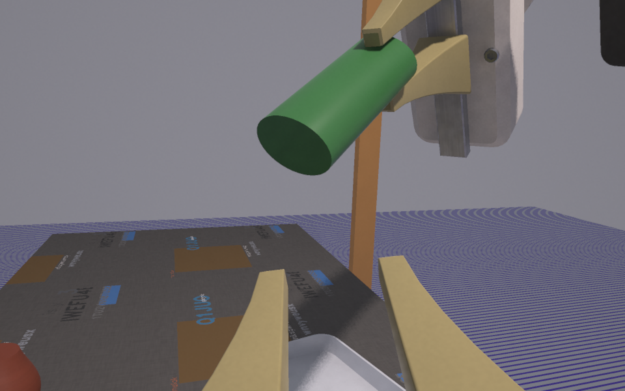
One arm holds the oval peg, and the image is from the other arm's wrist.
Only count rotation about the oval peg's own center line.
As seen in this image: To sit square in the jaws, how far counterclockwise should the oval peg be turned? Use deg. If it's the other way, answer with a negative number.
17
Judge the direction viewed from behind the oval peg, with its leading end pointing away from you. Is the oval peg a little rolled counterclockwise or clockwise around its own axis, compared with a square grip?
Counterclockwise
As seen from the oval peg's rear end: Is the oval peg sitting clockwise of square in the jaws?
No
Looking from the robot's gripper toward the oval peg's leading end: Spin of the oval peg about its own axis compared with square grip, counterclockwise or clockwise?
Counterclockwise
